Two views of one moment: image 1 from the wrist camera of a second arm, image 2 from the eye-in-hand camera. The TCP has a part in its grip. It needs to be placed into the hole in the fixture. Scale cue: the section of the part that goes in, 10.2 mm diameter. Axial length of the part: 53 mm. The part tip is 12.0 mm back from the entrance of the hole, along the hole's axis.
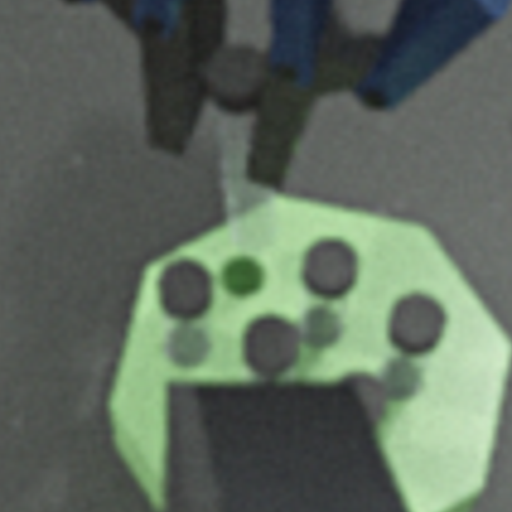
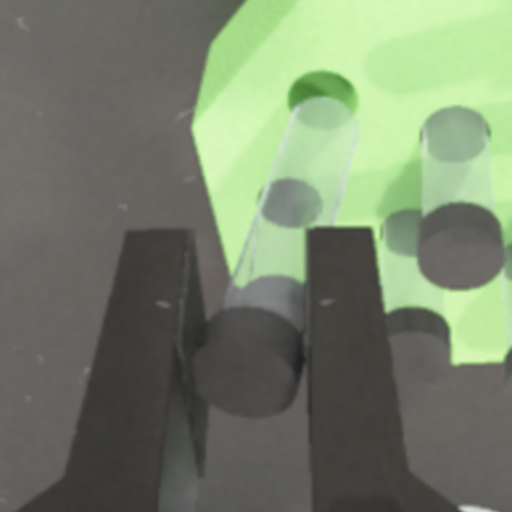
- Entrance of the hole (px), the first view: (243, 276)
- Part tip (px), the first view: (255, 235)
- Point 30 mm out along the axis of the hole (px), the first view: (246, 206)
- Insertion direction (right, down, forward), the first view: [0.01, 0.27, 0.96]
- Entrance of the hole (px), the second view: (322, 100)
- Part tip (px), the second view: (325, 124)
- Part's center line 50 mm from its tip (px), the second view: (248, 363)
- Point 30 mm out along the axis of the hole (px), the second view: (311, 227)
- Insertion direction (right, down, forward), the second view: [0.04, -0.72, 0.69]
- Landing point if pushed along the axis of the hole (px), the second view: (329, 78)
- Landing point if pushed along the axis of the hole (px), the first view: (253, 262)
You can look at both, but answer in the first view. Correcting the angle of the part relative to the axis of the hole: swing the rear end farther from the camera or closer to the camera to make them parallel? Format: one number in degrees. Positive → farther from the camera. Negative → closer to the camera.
-5
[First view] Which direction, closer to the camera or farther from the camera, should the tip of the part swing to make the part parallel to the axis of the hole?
Farther
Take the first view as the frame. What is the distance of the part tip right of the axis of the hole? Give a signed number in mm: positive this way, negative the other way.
2.2
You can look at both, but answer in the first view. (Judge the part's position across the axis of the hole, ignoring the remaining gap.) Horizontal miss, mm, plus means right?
2.2 mm
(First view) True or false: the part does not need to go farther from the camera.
True
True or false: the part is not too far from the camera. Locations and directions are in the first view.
False
